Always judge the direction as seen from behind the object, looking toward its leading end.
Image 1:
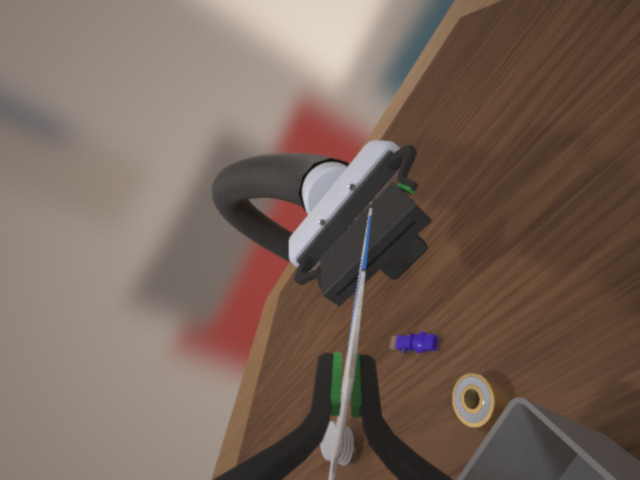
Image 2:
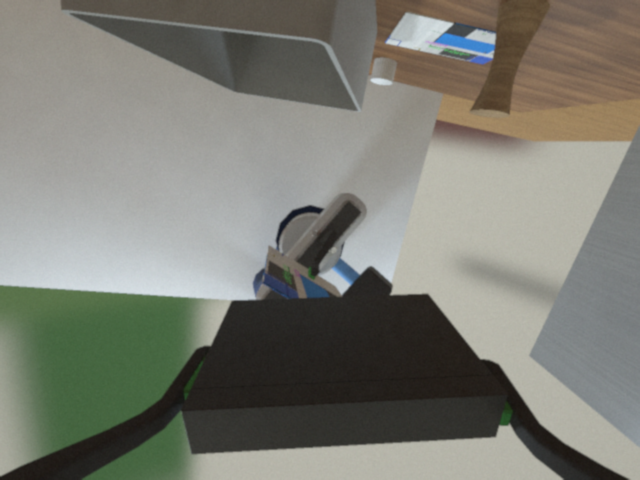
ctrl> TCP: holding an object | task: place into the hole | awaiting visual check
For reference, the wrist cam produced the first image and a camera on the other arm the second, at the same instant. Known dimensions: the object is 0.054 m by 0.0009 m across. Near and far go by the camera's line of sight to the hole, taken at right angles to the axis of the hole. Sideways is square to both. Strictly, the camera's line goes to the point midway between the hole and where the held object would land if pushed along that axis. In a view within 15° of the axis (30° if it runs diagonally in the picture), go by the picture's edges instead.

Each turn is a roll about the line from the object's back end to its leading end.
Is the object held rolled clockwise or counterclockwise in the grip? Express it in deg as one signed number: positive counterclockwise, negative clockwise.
-6
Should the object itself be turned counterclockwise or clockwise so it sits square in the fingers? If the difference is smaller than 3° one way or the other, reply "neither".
Counterclockwise
